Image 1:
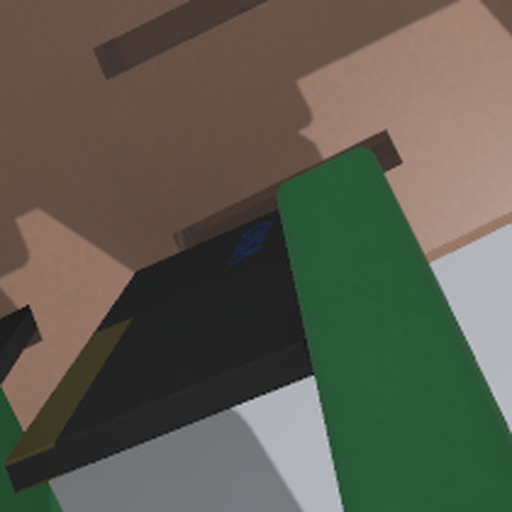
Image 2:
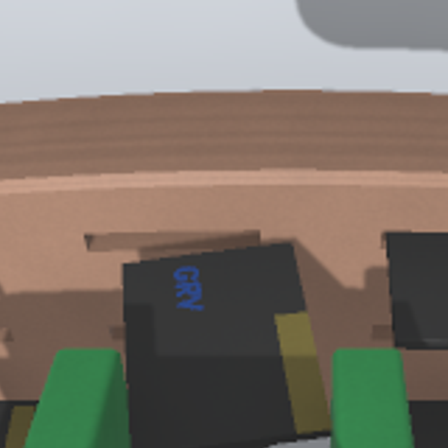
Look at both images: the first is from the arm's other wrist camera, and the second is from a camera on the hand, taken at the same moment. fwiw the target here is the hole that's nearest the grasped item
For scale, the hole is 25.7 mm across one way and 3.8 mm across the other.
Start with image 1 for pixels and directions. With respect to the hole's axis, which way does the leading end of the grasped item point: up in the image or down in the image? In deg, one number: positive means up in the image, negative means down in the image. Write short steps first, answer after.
Leading end at [241, 236]
30 mm back along its center line: [162, 404]
If it were straight, that would be at [222, 371]
The difference has a component of 39.2 px down in the image
At about 16.13 px/mm, that's 39.2 / 16.13 = 2.4 mm
Its back end leans asin(2.4 / 30) = 5° that way, so its leading end points up in the image
Answer: 5

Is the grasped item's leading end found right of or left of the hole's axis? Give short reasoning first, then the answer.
Leading end at [241, 236], hole at [287, 199]
Gap along the axis ≈ 3.7 mm
Pushed straight in, it lands at [242, 226]
Its miss has a component of 45.0 px left
Scale that way ≈ 9.41 px/mm
Offset = 45.0 / 9.41 = 4.8 mm
Answer: Left

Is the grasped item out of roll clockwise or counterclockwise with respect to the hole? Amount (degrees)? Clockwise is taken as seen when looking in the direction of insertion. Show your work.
Across its leading end, its midline runs from [236, 226] to [245, 247]
Matched to the hole, that would run from [236, 226] to [245, 247]
So it's rolled about 0°
Answer: 0°

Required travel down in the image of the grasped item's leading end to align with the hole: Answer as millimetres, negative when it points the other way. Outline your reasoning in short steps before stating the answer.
Leading end at [241, 236], hole at [287, 199]
Gap along the axis ≈ 3.7 mm
Pushed straight in, it lands at [242, 226]
Its miss has a component of 28.4 px down in the image
Scale that way ≈ 10.2 px/mm
Offset = 28.4 / 10.2 = 2.8 mm
Answer: -2.8

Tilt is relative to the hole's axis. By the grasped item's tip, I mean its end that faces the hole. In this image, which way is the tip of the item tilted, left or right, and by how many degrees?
Right, 8 degrees

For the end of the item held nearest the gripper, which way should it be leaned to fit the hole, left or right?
right
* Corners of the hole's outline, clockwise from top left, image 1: [172, 234], [386, 129], [403, 163], [187, 269]
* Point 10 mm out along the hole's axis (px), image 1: [287, 227]
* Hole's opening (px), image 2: [171, 240]
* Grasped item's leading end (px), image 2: [207, 256]
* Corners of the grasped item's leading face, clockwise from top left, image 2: [121, 262], [291, 240], [292, 251], [124, 273]
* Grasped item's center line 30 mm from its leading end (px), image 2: [230, 432]
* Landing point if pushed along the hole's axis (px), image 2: [209, 237]

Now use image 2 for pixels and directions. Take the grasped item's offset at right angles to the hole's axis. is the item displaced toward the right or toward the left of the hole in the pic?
toward the right

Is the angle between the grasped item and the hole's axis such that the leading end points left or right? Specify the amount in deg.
Left, 9°

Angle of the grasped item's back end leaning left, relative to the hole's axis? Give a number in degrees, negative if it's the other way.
-9

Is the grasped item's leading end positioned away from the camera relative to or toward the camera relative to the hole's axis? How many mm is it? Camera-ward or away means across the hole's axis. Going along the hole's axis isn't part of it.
Toward, 1.5 mm

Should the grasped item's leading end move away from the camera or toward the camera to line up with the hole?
Away
